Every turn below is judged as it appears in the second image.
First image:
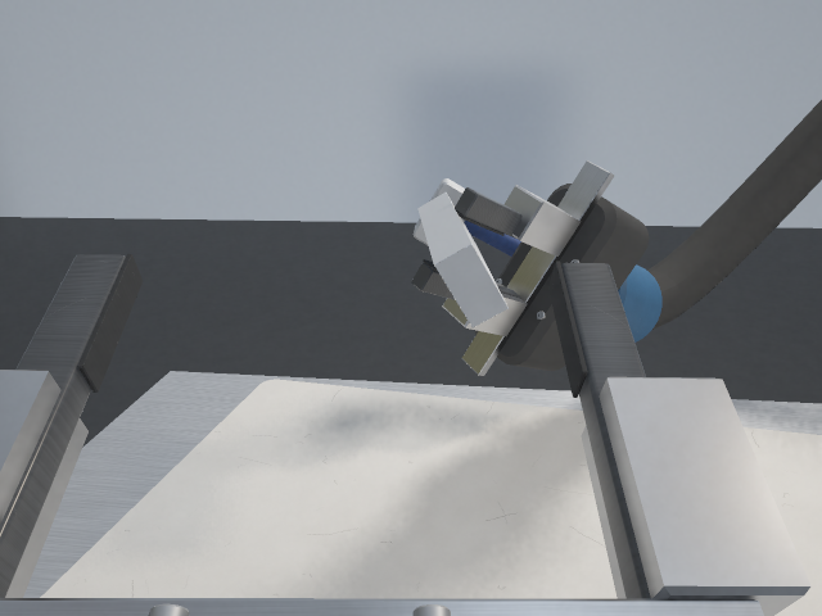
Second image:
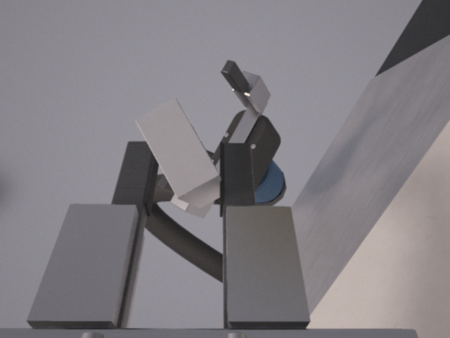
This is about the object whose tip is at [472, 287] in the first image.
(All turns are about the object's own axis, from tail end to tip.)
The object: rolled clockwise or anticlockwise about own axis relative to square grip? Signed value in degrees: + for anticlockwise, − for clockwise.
+30.2
